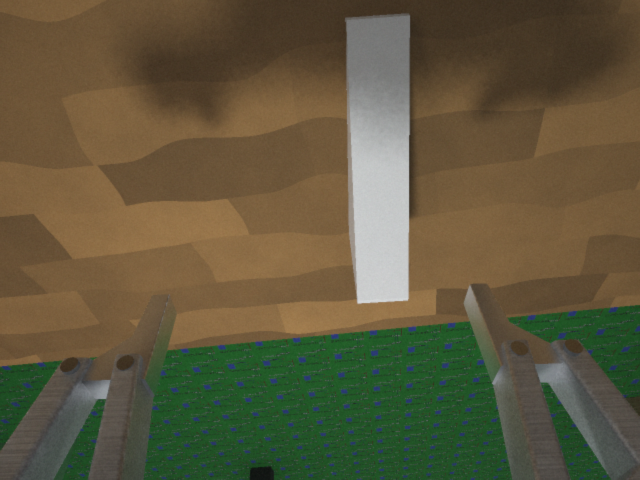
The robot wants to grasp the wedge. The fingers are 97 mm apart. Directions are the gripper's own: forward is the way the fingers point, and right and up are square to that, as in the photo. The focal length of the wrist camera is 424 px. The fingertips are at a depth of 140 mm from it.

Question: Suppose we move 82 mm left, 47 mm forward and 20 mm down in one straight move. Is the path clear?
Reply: Yes.
